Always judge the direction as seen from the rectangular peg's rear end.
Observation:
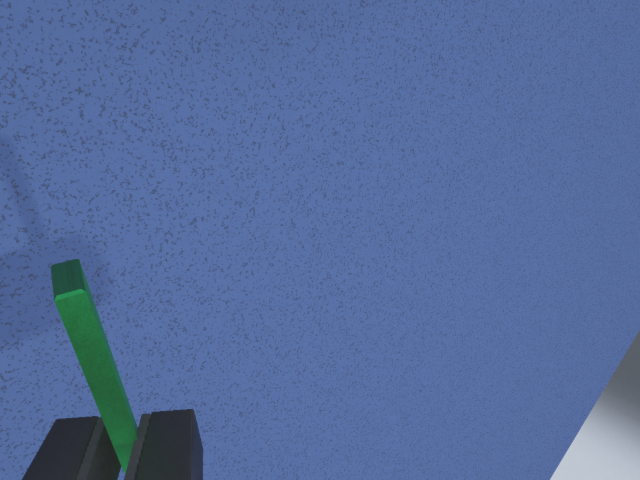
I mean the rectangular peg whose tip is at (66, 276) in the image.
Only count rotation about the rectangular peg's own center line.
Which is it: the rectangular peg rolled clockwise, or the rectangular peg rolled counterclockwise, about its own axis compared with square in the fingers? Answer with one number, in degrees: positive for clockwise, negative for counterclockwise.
24
